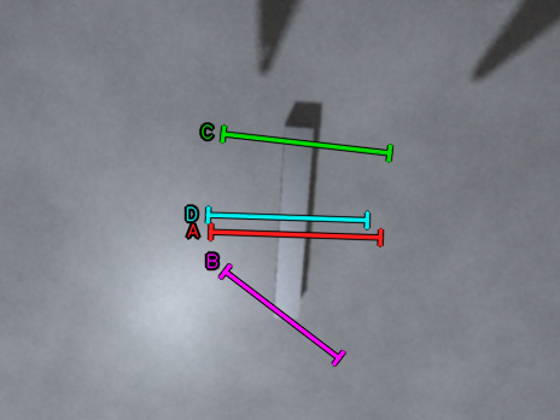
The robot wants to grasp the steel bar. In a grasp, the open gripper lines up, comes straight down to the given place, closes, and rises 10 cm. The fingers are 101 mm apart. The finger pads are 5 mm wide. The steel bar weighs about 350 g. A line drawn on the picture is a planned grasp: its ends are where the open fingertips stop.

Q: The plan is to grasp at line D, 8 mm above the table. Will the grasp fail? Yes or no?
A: No
